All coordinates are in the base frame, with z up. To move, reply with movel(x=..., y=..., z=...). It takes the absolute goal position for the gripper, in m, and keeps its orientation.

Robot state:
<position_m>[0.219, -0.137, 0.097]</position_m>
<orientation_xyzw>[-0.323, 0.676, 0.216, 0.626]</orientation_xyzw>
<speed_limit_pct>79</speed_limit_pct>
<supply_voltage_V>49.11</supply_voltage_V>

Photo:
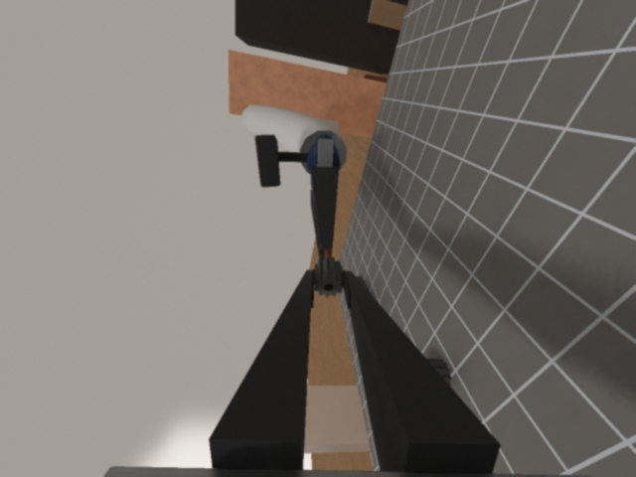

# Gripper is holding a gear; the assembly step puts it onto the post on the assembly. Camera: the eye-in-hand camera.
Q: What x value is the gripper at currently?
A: 0.219
